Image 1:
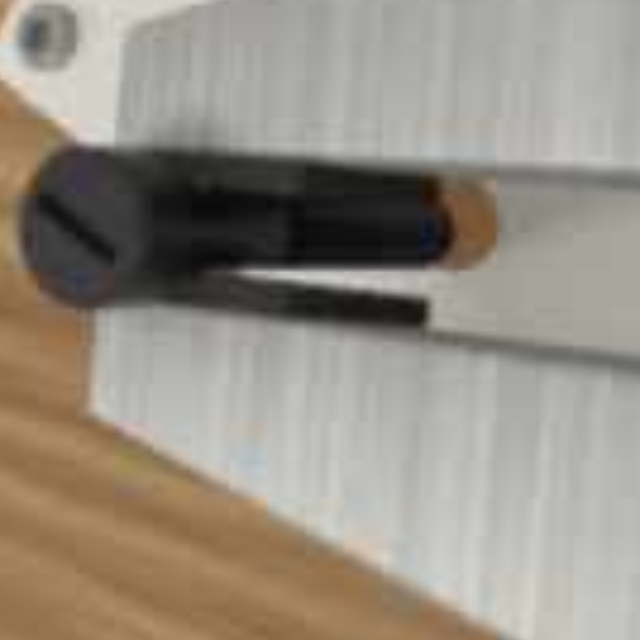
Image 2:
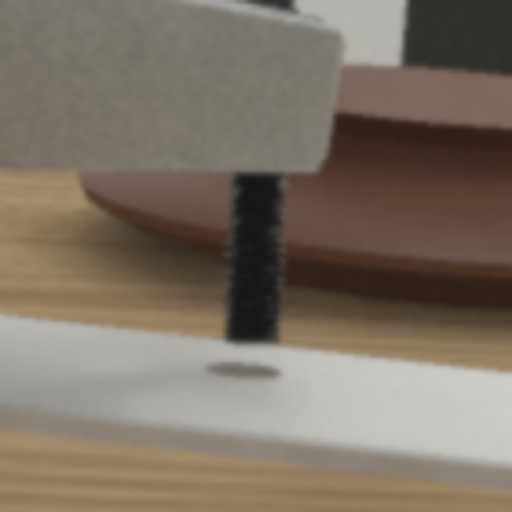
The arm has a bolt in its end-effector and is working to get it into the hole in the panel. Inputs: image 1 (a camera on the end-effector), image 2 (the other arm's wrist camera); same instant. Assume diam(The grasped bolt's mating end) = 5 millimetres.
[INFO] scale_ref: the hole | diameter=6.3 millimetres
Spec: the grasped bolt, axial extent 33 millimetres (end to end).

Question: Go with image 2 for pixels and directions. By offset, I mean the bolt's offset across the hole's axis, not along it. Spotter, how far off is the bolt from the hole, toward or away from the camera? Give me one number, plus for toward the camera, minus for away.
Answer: -0.9 mm
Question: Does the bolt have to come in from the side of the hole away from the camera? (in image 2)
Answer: Yes
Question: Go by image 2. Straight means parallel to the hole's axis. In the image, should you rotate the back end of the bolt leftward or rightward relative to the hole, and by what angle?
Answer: Rightward, 2°
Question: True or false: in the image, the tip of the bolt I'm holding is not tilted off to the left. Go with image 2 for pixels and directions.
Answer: True
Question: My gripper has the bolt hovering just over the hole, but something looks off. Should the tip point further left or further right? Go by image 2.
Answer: Further left.
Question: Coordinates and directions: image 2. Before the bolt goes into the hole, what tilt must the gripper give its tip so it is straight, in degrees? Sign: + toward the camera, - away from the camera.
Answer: -2°
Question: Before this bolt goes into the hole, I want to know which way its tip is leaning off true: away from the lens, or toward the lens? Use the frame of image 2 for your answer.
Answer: Toward the lens
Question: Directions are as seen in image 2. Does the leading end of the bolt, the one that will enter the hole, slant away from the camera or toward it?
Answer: toward
